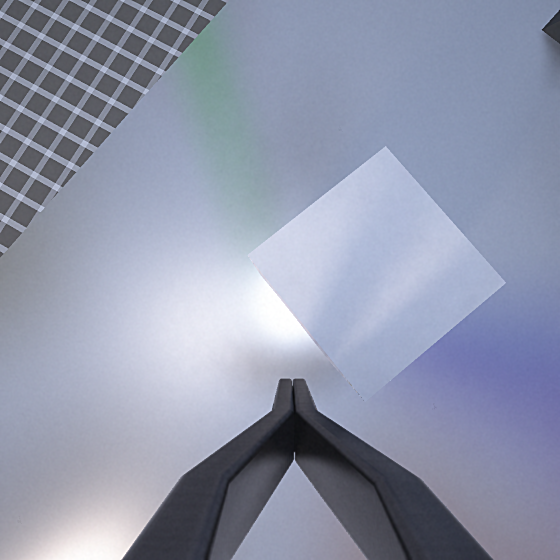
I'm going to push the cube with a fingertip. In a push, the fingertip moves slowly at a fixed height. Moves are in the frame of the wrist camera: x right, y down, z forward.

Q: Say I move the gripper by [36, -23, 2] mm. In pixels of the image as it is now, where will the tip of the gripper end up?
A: [388, 335]

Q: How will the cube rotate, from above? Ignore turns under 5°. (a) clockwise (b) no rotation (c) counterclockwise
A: c
